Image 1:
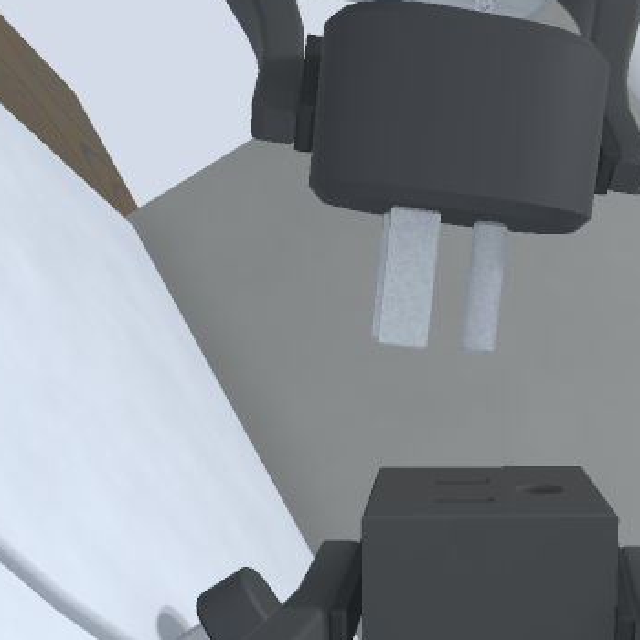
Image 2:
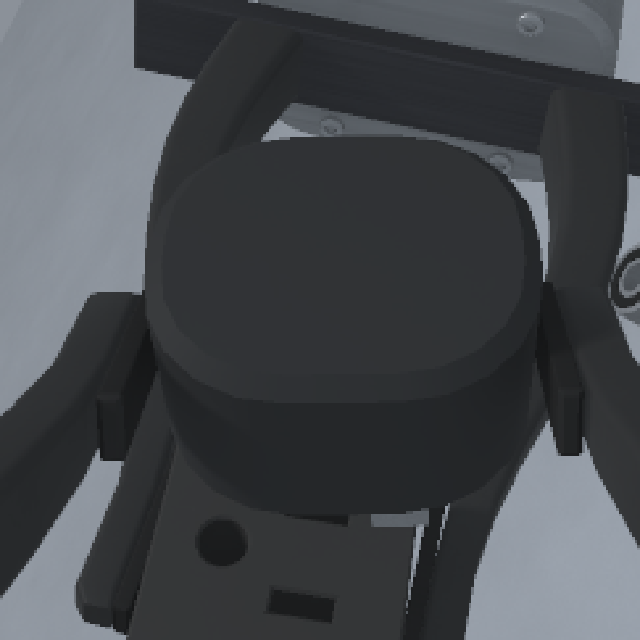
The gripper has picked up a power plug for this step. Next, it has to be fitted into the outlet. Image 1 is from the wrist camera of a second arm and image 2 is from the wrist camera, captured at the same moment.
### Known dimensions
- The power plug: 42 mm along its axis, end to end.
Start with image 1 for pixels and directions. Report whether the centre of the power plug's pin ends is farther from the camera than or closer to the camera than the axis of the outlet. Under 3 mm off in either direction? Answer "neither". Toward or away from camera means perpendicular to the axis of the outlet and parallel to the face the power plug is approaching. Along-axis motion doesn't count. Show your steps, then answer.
Image 1: tip at (434, 347), outlet at (497, 489)
Image 2: tip at (355, 470), outlet at (270, 548)
Let g be the gap along the axis, d the offset away from image 1's camera, and s the offset to the right in image 1
s ≈ -8.8 mm
In image 1 it looks 19.3 mm out along the axis: 0.98 g + 0.2 d + 0.01 s = 19.3
In image 2 it looks 9.1 mm out along the axis: 0.45 g - 0.89 d + 0.11 s = 9.1
Solving: g = 20.0 mm, d = -1.2 mm
=> neither

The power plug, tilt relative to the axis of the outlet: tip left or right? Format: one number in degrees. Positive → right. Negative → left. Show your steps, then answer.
Tip at (434, 347)
30 mm back along its center line: (458, 126)
If it were straight, that would be at (434, 123)
The difference has a component of 24.1 px right
At about 7.48 px/mm, that's 24.1 / 7.48 = 3.2 mm
Its back end leans asin(3.2 / 30) = 6° that way, so its tip points left
=> -6

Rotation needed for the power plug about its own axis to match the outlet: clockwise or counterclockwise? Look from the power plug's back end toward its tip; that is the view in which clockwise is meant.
Clockwise

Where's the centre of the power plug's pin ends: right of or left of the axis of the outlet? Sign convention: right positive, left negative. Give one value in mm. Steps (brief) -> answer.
Tip at (434, 347), outlet at (497, 489)
Gap along the axis ≈ 20.0 mm
Pushed straight in, it lands at (434, 491)
Its miss has a component of 62.8 px left
Scale that way ≈ 7.16 px/mm
Offset = 62.8 / 7.16 = 8.8 mm
=> -8.8
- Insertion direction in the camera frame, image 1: [-0.01, 0.99, 0.11]
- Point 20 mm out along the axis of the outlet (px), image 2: (277, 465)
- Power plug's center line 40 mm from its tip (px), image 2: (344, 257)
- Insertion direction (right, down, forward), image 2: [-0.11, 0.70, 0.71]
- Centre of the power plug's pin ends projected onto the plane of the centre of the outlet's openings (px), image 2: (341, 552)
